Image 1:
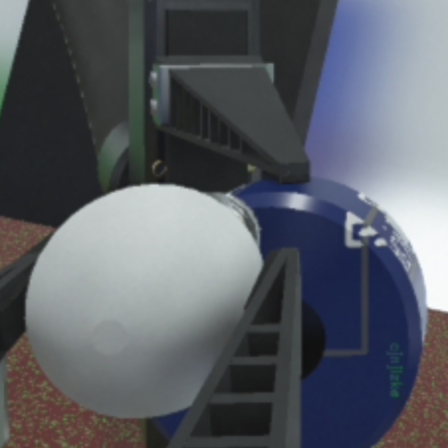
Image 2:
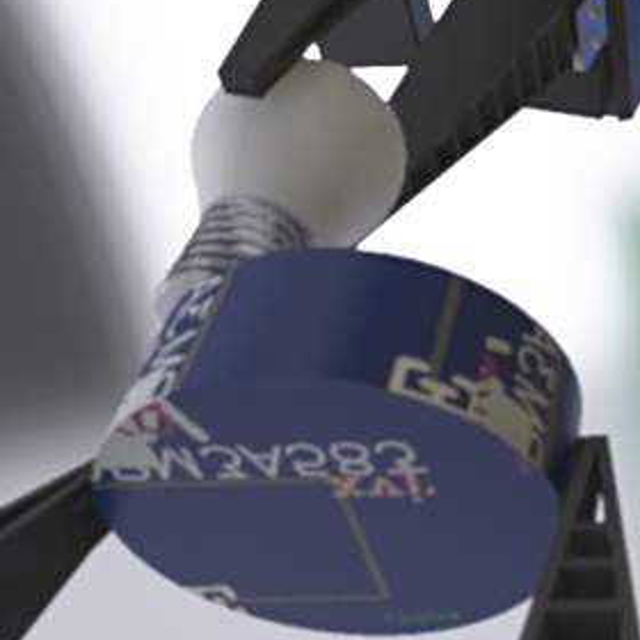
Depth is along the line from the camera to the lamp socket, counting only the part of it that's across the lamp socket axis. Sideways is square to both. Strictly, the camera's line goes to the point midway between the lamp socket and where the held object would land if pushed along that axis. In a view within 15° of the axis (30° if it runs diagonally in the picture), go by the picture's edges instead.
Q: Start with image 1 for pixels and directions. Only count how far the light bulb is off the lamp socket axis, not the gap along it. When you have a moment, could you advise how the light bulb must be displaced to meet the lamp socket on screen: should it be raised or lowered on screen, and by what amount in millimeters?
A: Lowered, 21 mm
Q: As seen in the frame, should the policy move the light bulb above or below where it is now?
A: Below
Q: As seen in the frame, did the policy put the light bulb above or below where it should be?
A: Above
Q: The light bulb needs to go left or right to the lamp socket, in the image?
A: Right
